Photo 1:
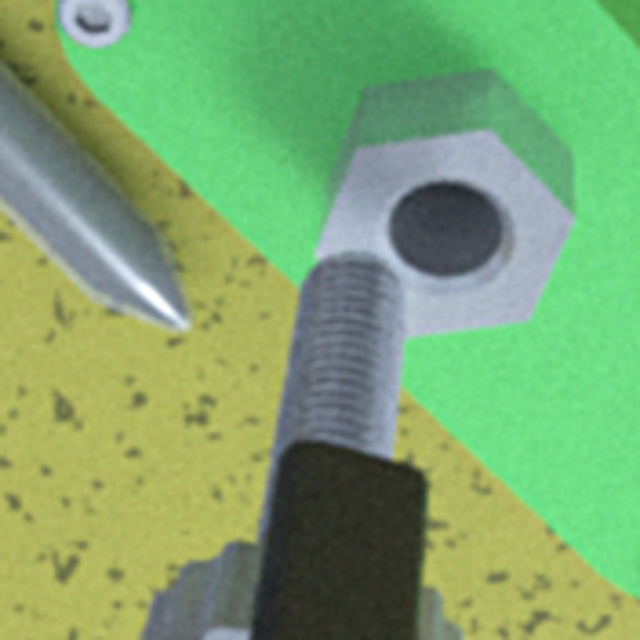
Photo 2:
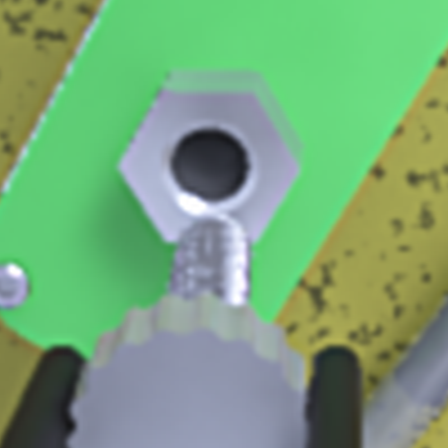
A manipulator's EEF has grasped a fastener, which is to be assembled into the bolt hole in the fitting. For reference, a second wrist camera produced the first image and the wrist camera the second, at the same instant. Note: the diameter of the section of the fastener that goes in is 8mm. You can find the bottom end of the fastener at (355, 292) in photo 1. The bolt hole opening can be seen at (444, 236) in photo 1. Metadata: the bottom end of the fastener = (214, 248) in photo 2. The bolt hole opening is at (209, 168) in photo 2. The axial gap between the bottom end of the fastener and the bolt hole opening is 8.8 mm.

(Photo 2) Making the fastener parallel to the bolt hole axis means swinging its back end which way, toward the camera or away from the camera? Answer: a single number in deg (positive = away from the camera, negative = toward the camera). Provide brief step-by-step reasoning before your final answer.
If it were straight, the fastener would be seen about 22° from end-on
It's seen about 21° from end-on
Its back end leans 22 - 21 = 1° toward the camera, so its tip points away from the camera
Final answer: +1

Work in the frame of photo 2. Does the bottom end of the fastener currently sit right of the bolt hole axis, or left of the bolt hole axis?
right

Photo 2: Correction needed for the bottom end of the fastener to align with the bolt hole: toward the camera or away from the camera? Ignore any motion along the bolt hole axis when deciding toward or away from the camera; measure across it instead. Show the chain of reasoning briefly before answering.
Photo 2: tip at (214, 248), bolt hole at (209, 168)
Photo 1: tip at (355, 292), bolt hole at (444, 236)
Let g be the gap along the axis, d the offset away from photo 2's camera, and s the offset to the right in photo 2
s ≈ 2.8 mm
In photo 2 it looks 7.9 mm out along the axis: 0.32 g + 0.95 d - 0.03 s = 7.9
In photo 1 it looks 4.4 mm out along the axis: 0.55 g - 0.44 d + 0.71 s = 4.4
Solving: g = 8.8 mm, d = 5.5 mm
Final answer: toward

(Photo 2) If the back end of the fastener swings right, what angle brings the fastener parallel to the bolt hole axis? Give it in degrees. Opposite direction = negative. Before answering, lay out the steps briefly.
Tip at (214, 248)
30 mm back along its center line: (199, 371)
If it were straight, that would be at (182, 372)
The difference has a component of 15.7 px right
At about 11.65 px/mm, that's 15.7 / 11.65 = 1.3 mm
Its back end leans asin(1.3 / 30) = 2° that way, so its tip points left
Final answer: -2
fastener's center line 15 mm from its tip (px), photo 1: (335, 429)
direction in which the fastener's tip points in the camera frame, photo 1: [0.01, -0.53, 0.85]
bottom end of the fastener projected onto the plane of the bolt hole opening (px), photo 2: (221, 220)
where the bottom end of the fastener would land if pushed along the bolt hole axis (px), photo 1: (363, 226)

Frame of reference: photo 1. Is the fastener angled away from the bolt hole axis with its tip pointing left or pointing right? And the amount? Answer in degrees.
right, 1°
